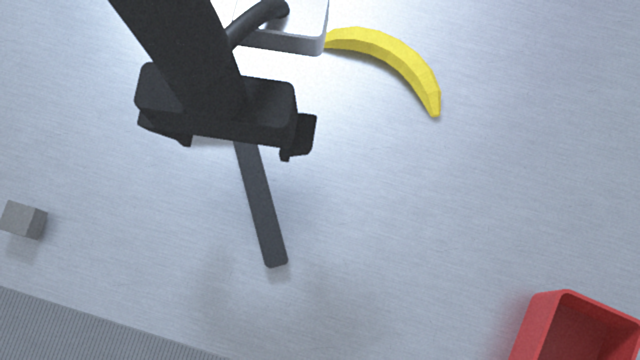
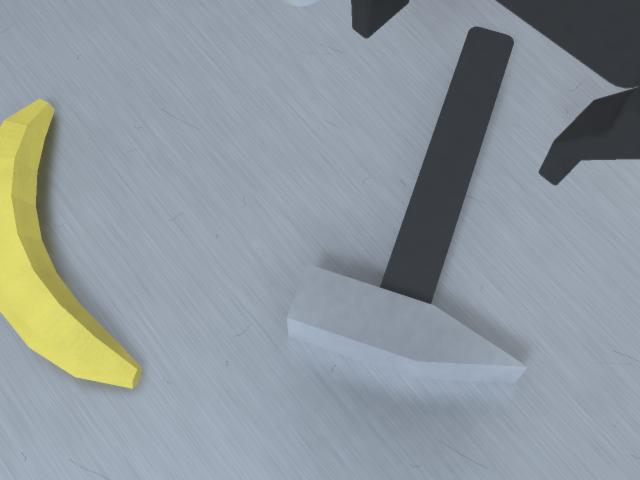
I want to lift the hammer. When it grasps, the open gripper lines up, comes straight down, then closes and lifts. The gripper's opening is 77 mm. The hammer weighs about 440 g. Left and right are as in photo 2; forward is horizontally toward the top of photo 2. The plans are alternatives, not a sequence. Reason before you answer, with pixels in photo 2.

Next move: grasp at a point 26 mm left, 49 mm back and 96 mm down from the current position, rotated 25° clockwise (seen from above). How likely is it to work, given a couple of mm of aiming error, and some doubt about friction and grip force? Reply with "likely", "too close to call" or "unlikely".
Open fingertips: [348, 231] and [417, 391]
Their height above the table: 18 mm
Way in: clear.
The fingers overlap it by 7 mm from their tips.
Width at the pads: 49 mm
Once gripped, the pads press on it about 30° from head-on.
Weight: about 440 g
Center of mass: [391, 314], 5 mm horizontally from the middle of where it's gripped
The pads can hold that.
Answer: likely

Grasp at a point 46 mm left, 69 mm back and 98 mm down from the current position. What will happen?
Open fingertips: [270, 294] and [404, 417]
Their height above the table: 17 mm
Way in: clear.
The fingers overlap it by 9 mm from their tips.
They meet a corner or a slope.
That's too steep for friction to hold.
Answer: It slips out as the fingers close.

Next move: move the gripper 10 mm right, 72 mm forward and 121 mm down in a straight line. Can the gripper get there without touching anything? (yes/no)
Path of the gripper's tip: [470, 82] to [442, 98]
Height above the table: 115 mm to -6 mm
After 134 mm, a finger hits the table at [370, 66].
Answer: no
